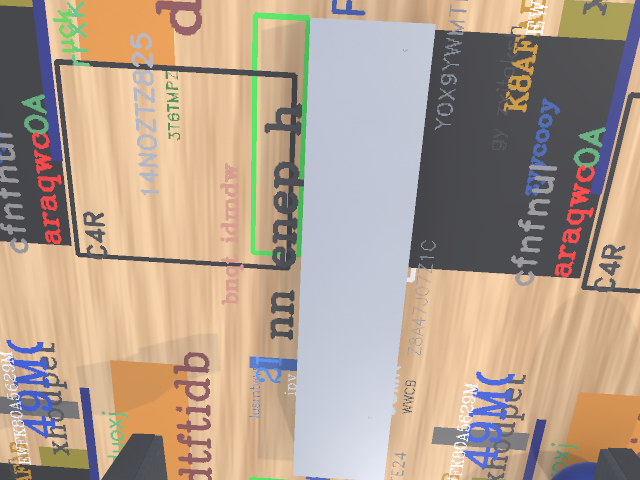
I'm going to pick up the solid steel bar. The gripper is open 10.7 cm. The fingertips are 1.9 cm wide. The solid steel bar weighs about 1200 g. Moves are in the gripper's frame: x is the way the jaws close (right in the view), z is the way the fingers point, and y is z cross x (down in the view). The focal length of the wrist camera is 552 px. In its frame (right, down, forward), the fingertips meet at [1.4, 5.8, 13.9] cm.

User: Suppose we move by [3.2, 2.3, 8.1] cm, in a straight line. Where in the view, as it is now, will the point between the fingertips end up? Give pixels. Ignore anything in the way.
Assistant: [443, 369]

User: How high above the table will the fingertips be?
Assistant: 3.1 cm

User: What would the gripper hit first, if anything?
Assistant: Nothing

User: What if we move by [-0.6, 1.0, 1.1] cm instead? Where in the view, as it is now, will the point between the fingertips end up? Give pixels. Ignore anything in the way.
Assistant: [353, 468]

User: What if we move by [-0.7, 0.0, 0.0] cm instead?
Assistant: [348, 469]

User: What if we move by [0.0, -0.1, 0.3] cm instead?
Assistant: [376, 458]
